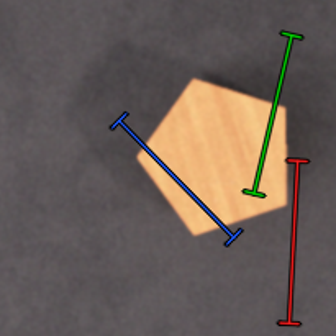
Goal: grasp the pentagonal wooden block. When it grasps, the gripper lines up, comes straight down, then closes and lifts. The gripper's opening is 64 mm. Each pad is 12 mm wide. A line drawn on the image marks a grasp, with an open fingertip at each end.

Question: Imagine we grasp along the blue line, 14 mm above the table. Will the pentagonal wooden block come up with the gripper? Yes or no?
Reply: Yes
